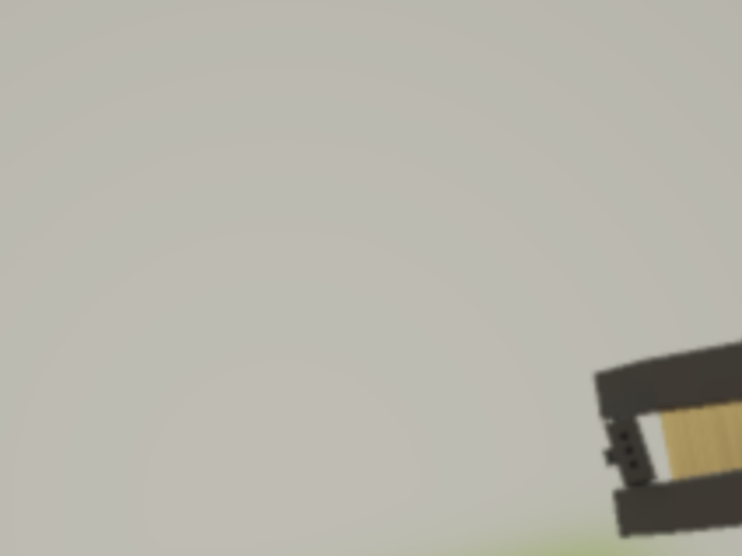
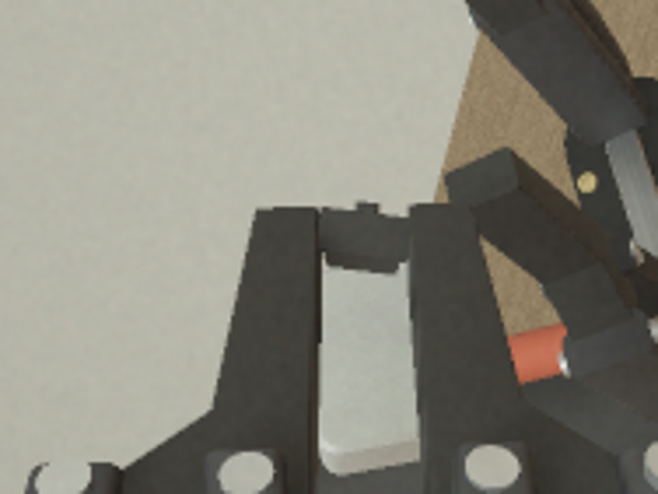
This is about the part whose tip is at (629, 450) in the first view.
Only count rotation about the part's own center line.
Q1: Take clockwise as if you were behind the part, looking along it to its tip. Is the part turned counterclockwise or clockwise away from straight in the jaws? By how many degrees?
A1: clockwise, 9 deg
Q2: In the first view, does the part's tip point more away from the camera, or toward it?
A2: toward
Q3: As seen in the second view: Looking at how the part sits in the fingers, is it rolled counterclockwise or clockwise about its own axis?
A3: clockwise
